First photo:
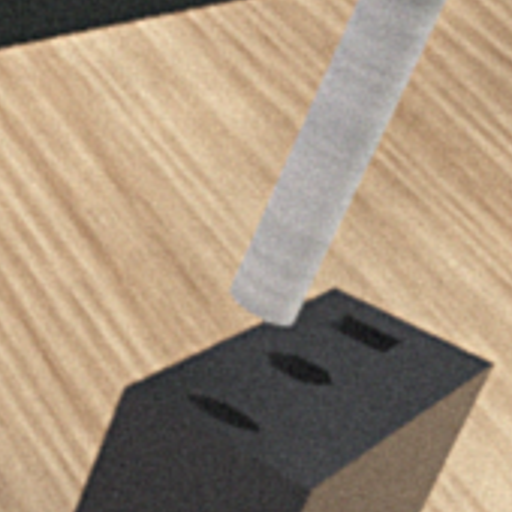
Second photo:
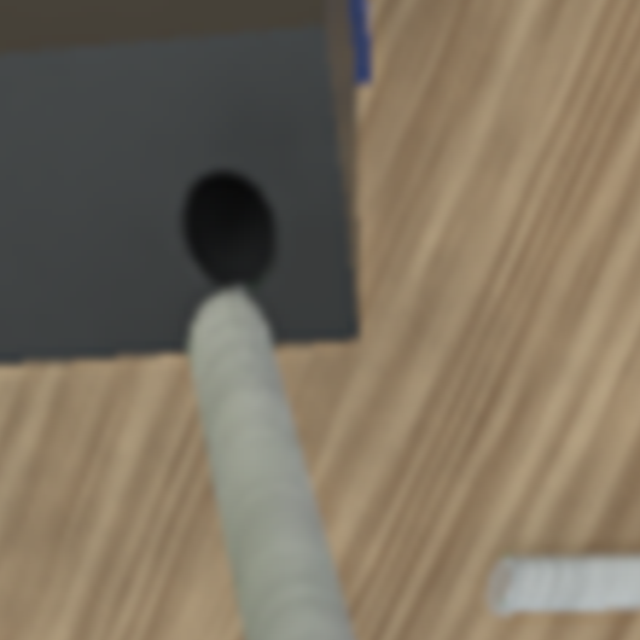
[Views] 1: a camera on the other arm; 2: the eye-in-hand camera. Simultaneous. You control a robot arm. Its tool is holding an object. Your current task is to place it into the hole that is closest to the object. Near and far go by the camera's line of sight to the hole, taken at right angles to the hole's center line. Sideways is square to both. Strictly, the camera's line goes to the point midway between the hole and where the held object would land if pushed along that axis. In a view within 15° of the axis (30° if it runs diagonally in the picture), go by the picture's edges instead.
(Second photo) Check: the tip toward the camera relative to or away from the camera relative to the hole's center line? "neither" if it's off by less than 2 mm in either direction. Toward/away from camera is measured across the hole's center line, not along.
neither
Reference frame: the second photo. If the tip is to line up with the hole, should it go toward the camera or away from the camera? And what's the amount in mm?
0.6 mm toward
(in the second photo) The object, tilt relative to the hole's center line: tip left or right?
Left
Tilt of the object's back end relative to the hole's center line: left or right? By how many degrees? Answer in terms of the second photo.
9° right
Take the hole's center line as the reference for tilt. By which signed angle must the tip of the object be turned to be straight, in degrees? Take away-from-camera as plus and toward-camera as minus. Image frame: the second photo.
-6°
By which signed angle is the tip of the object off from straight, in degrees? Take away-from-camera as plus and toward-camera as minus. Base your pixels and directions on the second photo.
+6°
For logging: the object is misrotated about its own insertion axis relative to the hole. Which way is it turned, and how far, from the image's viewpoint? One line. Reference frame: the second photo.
clockwise 5 degrees
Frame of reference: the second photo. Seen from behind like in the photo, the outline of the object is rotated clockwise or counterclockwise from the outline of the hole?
clockwise
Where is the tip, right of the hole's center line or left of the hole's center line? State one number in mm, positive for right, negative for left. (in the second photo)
1.1
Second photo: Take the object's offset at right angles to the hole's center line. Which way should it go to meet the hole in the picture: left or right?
Left
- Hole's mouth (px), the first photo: (224, 410)
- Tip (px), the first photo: (260, 306)
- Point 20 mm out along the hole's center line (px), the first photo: (272, 296)
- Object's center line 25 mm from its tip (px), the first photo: (324, 166)
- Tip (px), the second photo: (230, 351)
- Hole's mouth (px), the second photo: (228, 233)
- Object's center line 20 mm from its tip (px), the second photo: (260, 480)
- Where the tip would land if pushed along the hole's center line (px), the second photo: (240, 240)
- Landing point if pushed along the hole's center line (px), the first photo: (216, 408)
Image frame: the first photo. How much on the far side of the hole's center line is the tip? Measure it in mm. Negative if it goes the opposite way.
-0.6
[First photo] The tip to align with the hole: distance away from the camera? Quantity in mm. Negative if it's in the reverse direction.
0.6
